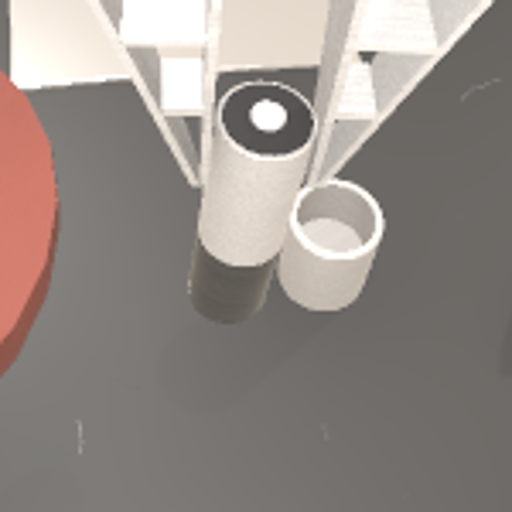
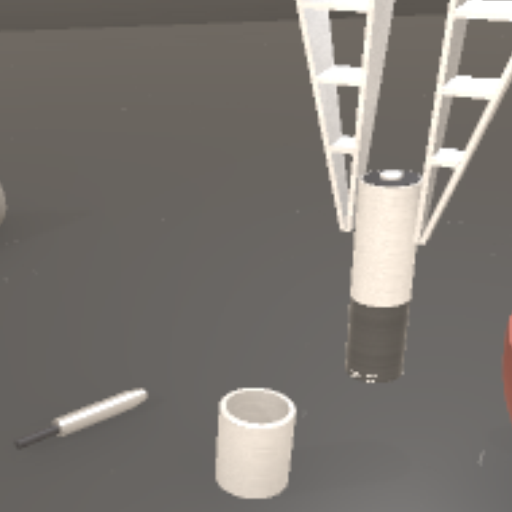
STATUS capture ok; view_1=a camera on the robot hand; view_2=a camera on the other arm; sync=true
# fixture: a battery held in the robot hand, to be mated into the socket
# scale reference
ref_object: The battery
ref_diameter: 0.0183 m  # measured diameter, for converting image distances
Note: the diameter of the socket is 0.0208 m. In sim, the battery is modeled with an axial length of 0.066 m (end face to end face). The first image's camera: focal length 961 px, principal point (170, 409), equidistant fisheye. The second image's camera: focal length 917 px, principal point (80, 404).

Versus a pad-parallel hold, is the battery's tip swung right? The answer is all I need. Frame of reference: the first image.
No

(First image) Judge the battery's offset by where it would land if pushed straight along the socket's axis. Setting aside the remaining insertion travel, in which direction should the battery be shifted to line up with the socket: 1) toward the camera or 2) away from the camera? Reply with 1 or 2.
2

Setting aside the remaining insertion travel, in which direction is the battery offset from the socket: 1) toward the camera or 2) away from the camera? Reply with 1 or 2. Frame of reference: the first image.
1

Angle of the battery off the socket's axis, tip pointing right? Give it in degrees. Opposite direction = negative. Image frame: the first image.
-3.5

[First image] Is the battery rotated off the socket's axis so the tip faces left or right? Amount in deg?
Left, 3.5°
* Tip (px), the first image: (226, 290)
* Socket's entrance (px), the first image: (336, 217)
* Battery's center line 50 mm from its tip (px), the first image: (256, 166)
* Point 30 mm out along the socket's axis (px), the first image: (355, 148)
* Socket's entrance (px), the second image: (257, 406)
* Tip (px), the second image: (373, 370)
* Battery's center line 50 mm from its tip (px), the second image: (386, 226)
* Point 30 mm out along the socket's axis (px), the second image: (264, 325)
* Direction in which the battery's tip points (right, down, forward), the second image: [0.08, 0.86, 0.50]
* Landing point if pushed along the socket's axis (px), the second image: (369, 392)
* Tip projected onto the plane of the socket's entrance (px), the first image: (224, 306)

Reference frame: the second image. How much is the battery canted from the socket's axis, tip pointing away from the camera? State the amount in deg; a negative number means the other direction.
-1.1
